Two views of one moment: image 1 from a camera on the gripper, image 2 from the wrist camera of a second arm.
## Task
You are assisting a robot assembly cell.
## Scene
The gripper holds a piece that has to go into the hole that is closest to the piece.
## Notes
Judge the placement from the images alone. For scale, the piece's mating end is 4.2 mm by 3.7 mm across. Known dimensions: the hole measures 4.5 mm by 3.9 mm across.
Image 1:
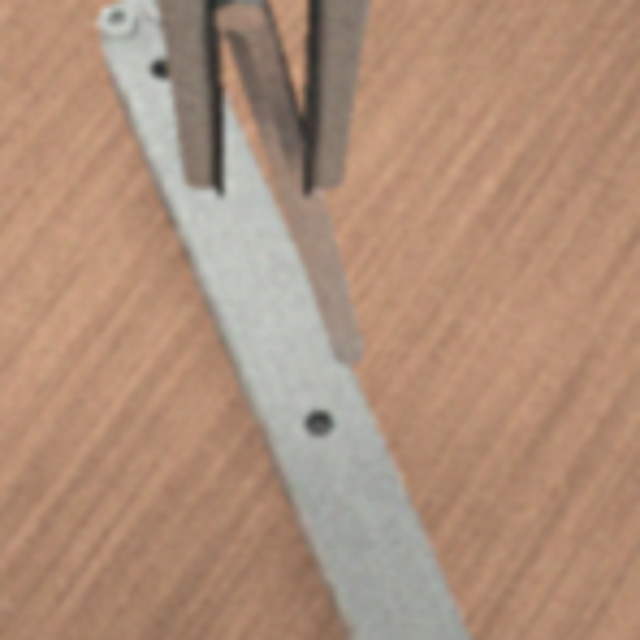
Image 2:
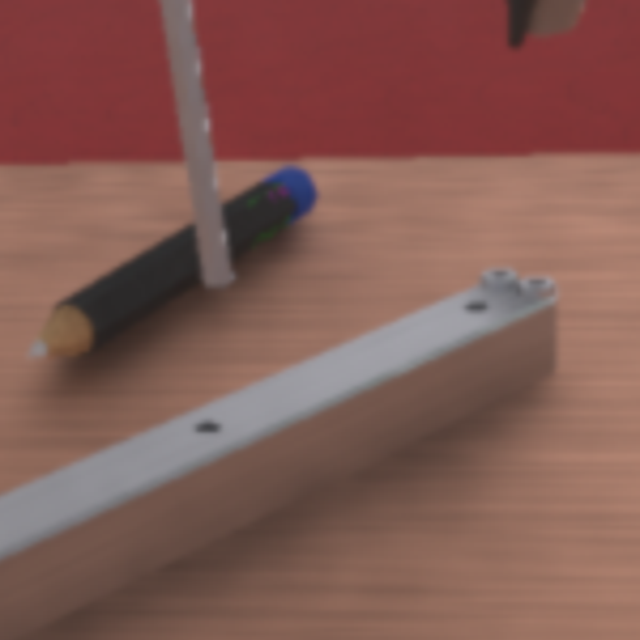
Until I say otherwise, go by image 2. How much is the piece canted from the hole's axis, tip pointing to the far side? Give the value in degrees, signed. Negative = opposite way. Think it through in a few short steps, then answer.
If it were straight, the piece would be seen about 71° from end-on
It's seen about 76° from end-on
Its top leans 76 - 71 = 5° to the far side, so its tip points to the near side
=> -5

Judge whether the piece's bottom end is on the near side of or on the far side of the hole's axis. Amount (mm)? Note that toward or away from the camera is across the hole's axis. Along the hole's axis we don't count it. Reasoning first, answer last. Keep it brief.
Image 2: tip at (218, 283), hole at (208, 427)
Image 1: tip at (349, 352), hole at (319, 423)
Let g be the gap along the axis, d the offset away from image 2's camera, and s the offset to the right in image 2
s ≈ 2.7 mm
In image 2 it looks 20.0 mm out along the axis: 0.93 g + 0.37 d = 20.0
In image 1 it looks 3.8 mm across the axis (right is positive): -0.91 d + 0.41 s = 3.8
Solving: g = 22.7 mm, d = -3.0 mm
=> 3.0 mm to the near side

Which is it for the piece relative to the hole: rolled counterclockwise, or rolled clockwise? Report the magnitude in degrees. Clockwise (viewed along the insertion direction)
Unclear from this view: probably between 35° clockwise and 1° clockwise. A closer look or another angle would help.
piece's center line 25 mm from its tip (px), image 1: (326, 277)
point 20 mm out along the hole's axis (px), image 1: (318, 370)
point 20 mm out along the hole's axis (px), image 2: (199, 296)
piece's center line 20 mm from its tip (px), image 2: (197, 142)
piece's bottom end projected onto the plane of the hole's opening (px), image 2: (227, 434)
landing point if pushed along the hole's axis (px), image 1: (347, 414)

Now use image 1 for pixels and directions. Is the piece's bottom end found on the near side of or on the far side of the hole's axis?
far side

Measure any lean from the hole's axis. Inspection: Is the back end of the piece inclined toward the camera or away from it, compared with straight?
The back end is inclined 3° toward the camera.

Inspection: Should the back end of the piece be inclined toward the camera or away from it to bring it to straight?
The back end should be inclined 3° away from the camera.
